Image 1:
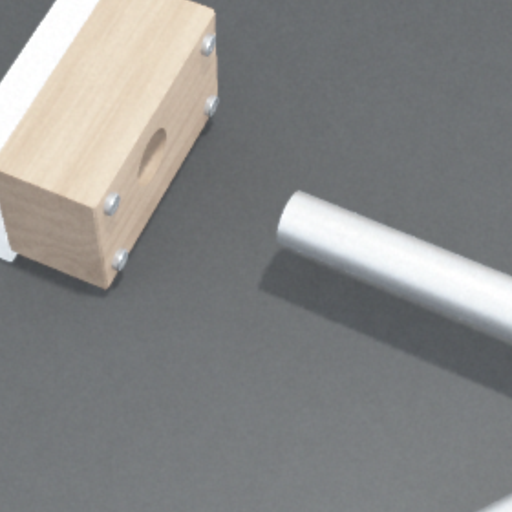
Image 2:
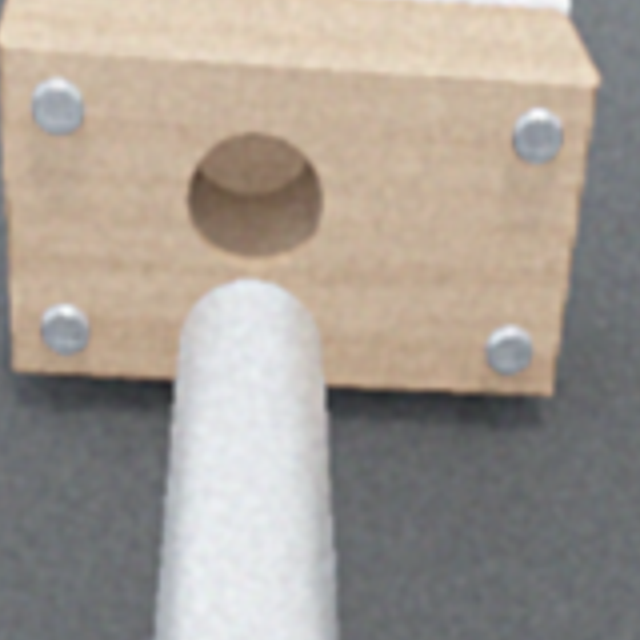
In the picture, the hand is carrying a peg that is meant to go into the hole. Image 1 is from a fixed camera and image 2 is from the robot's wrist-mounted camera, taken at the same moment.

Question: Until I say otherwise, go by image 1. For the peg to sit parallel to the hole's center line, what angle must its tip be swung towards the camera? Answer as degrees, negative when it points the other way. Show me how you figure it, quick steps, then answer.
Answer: If it were straight, the peg would be seen about 78° from end-on
It's seen about 76° from end-on
Its back end leans 78 - 76 = 2° nearer to the camera, so its tip points further from the camera
Answer: 2
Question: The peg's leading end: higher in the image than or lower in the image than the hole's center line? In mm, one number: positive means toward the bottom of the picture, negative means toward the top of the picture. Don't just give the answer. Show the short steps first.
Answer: Tip at (289, 216), hole at (152, 157)
Gap along the axis ≈ 33.7 mm
Pushed straight in, it lands at (149, 163)
Its miss has a component of 6.0 px toward the bottom of the picture
Scale that way ≈ 4.56 px/mm
Offset = 6.0 / 4.56 = 1.3 mm
Answer: 1.3
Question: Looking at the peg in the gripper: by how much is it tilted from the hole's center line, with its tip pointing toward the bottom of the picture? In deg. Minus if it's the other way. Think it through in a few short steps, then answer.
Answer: Tip at (289, 216)
50 mm back along its center line: (504, 305)
If it were straight, that would be at (507, 301)
The difference has a component of 4.5 px toward the bottom of the picture
At about 4.81 px/mm, that's 4.5 / 4.81 = 0.9 mm
Its back end leans asin(0.9 / 50) = 1° that way, so its tip points toward the top of the picture
Answer: -1
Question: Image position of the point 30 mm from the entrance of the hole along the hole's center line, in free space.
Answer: (276, 205)
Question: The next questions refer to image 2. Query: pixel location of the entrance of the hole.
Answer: (255, 202)
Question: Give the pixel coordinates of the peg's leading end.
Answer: (250, 350)
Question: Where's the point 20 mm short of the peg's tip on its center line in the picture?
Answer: (249, 457)
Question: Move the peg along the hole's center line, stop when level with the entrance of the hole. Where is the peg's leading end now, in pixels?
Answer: (243, 206)
